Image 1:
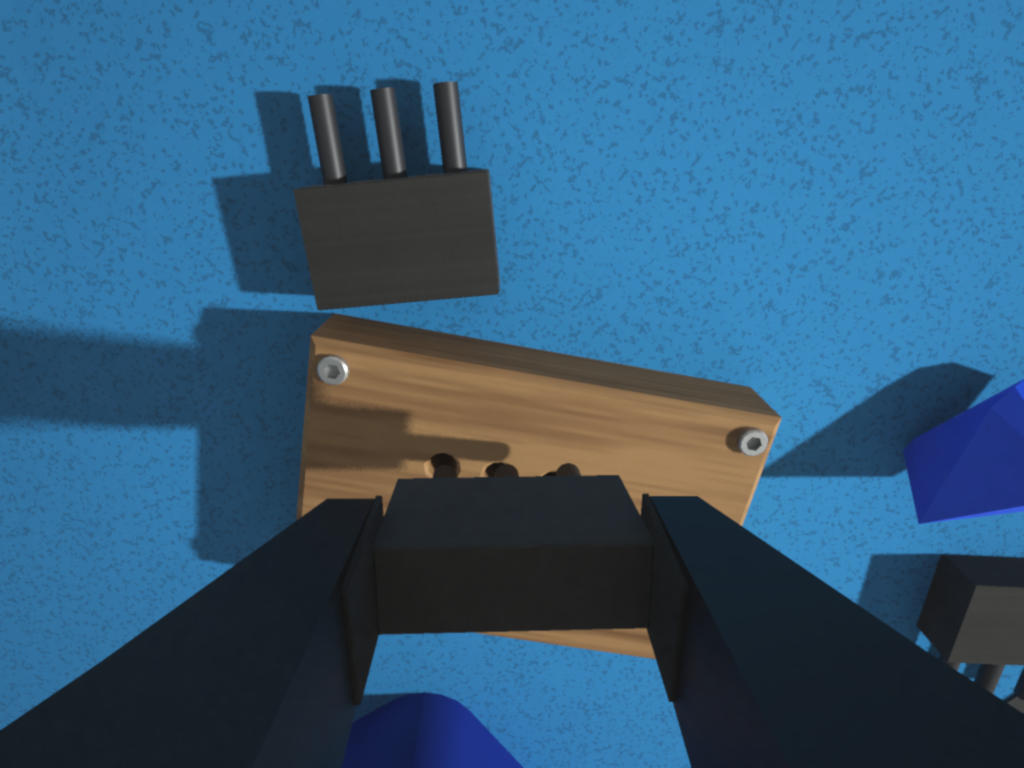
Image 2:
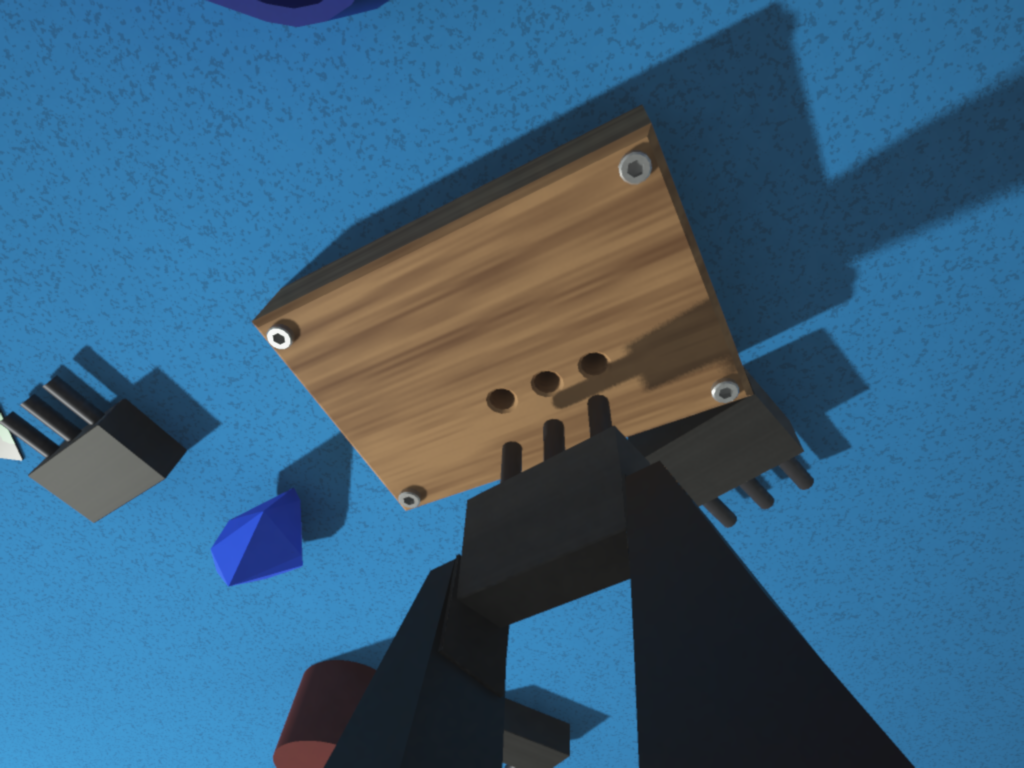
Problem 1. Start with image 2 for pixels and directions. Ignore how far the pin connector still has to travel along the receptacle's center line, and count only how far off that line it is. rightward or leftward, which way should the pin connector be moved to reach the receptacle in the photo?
leftward
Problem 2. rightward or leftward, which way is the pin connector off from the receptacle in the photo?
rightward
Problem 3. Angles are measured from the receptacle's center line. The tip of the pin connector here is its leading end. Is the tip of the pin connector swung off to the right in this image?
No.
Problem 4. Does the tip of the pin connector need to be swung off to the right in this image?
Yes.
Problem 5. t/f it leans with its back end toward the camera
false
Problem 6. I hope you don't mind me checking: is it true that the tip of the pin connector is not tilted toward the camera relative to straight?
No
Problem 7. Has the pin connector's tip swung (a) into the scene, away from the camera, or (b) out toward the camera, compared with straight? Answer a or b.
b
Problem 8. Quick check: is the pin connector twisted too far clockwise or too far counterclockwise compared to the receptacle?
counterclockwise
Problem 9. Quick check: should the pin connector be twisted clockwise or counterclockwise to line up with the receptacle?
clockwise
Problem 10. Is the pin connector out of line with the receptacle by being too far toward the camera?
No
